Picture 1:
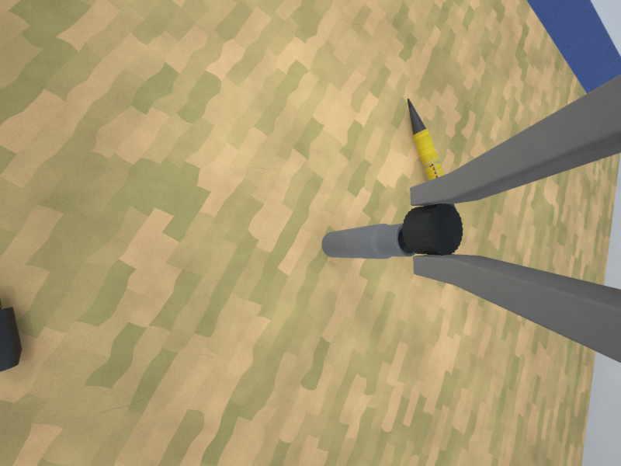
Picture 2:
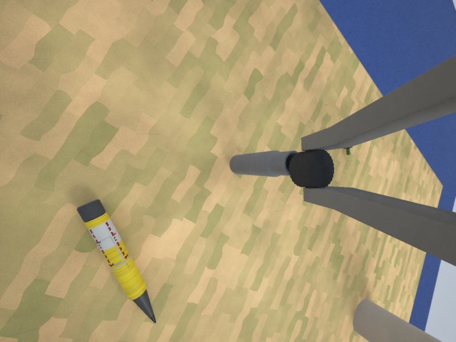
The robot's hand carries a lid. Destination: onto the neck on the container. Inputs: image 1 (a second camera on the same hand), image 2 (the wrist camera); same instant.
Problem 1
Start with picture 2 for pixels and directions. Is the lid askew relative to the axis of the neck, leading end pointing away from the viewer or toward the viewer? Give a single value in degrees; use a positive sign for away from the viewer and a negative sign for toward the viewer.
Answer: 1
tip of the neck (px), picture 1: (408, 239)
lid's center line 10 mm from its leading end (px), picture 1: (436, 229)
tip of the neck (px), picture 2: (293, 163)
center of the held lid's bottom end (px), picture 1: (419, 230)
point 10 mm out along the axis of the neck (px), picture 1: (423, 238)
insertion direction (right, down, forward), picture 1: [-0.42, 0.07, 0.91]
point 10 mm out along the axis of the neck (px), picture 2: (304, 163)
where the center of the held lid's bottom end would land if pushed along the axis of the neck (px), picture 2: (293, 169)
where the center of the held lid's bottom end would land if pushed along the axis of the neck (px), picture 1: (408, 231)
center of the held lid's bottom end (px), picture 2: (302, 169)
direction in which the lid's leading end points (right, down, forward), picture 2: [-0.43, 0.02, 0.90]
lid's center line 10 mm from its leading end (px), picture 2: (314, 168)

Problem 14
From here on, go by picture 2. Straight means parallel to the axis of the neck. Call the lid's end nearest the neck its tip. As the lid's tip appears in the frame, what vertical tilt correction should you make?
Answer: Tip tilted up

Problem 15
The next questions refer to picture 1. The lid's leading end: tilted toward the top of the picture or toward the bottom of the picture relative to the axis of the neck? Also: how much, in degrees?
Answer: up, 3°

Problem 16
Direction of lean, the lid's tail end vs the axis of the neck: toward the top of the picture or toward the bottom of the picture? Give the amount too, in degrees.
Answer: down, 3°
